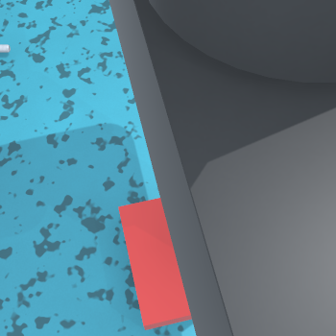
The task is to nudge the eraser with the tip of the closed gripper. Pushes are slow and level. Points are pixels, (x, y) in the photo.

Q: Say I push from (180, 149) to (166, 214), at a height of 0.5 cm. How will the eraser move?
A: It slides along with almost no turn.
